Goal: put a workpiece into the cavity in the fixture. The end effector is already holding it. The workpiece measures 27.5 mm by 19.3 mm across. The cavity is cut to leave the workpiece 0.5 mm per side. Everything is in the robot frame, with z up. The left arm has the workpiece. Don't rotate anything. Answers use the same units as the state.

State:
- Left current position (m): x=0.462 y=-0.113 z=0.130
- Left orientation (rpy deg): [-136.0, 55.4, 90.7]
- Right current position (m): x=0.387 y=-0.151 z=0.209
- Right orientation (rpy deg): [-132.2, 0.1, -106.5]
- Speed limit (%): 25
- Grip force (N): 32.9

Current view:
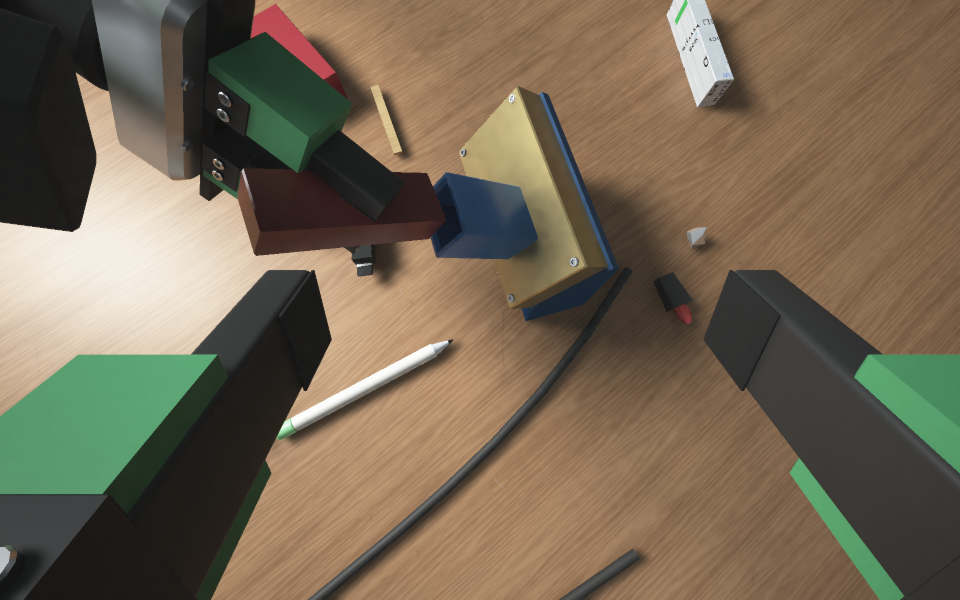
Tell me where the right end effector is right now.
x=0.387 y=-0.151 z=0.209
